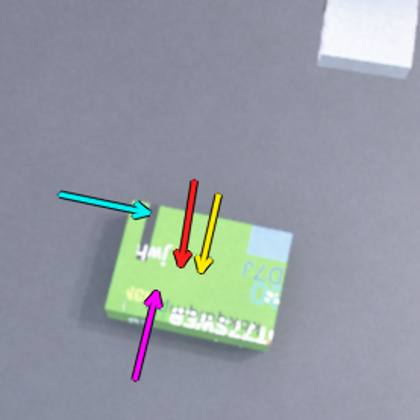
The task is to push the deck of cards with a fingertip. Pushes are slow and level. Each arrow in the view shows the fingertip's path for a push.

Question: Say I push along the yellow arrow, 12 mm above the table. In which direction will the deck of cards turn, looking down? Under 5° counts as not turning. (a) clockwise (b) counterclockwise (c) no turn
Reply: c
